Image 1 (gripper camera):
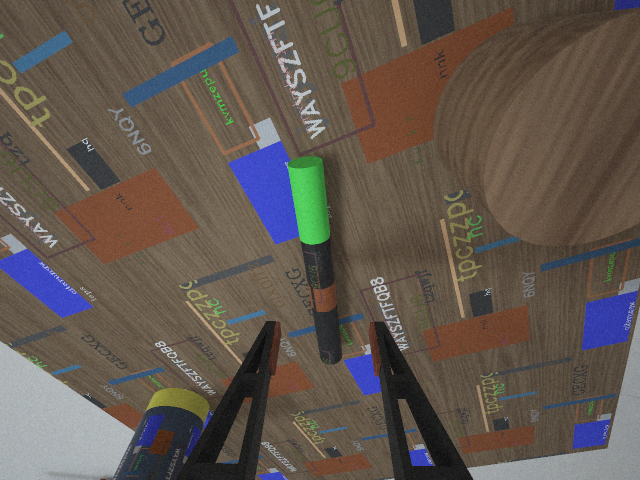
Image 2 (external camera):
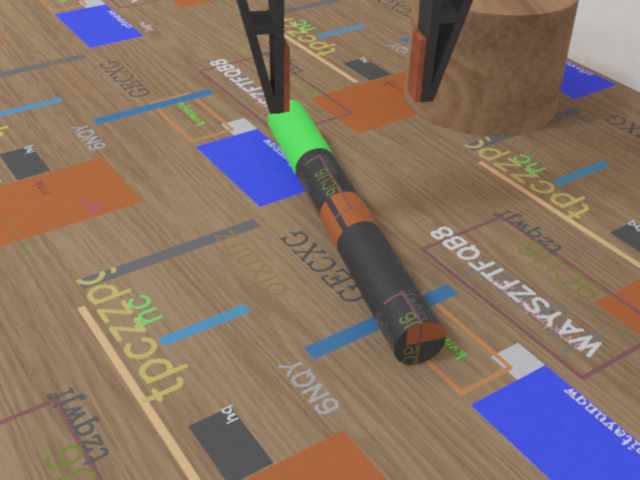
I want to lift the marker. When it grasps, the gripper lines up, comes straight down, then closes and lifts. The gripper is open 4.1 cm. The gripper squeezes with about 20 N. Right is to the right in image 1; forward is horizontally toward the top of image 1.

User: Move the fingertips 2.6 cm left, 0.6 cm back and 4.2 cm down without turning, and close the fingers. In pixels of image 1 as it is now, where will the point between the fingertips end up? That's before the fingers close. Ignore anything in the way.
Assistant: (281, 278)

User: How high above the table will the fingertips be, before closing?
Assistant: 0.5 cm

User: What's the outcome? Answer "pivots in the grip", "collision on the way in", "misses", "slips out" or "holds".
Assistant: collision on the way in
